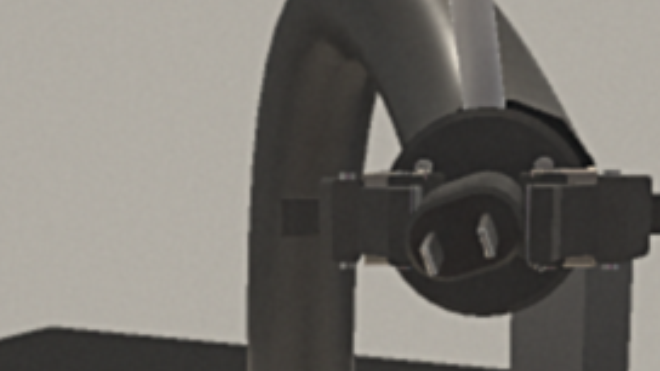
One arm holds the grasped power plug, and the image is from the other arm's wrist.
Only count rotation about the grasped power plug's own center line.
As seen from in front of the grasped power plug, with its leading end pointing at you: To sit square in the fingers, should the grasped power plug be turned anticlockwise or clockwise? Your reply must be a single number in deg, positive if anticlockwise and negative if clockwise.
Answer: -18
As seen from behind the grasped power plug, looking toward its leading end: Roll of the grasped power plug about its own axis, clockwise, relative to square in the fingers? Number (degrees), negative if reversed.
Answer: 18
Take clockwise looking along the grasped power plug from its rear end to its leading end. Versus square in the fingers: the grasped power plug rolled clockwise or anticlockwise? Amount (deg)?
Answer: clockwise, 18°
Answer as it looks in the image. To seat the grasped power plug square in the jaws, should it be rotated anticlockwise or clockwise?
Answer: clockwise
